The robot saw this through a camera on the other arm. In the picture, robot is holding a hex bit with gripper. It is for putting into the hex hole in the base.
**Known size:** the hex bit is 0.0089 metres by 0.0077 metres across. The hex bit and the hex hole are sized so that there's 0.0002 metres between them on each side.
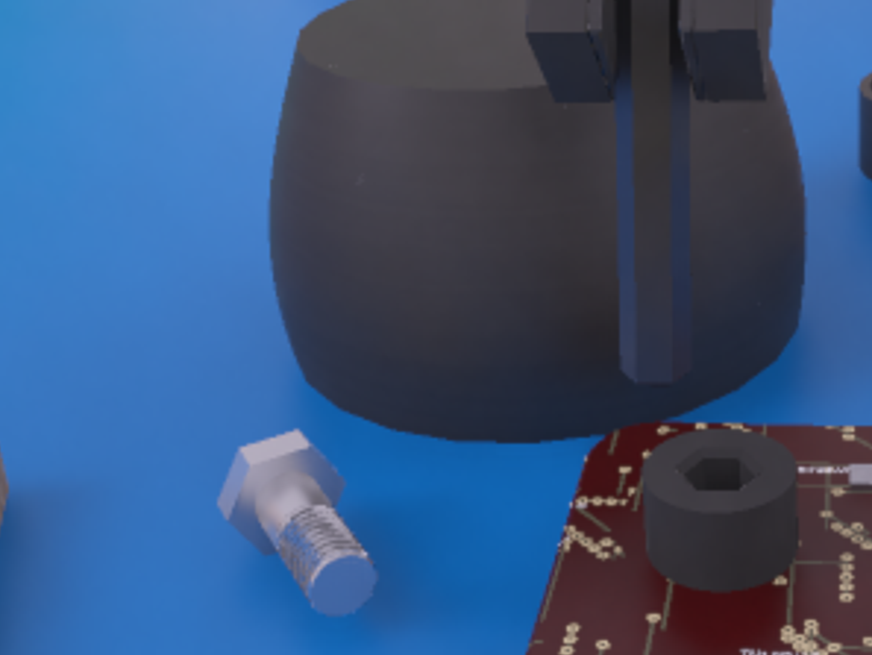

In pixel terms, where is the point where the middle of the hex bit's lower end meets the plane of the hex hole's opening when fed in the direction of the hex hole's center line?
(661, 468)
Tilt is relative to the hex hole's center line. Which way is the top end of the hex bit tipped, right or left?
It's tipped right.
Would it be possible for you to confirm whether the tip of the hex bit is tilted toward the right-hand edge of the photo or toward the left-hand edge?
It is tilted toward the left-hand edge.
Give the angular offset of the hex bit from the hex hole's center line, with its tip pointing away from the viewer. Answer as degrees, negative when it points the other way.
-2.9
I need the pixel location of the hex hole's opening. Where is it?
(719, 468)
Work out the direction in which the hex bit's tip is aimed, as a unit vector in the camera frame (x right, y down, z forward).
[0.01, 0.95, 0.32]
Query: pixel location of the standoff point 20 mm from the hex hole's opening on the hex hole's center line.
(713, 330)
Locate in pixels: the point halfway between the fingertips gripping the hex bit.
(650, 68)
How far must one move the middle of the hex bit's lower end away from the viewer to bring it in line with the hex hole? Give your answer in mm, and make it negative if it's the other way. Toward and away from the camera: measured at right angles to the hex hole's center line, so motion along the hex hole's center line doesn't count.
-0.7
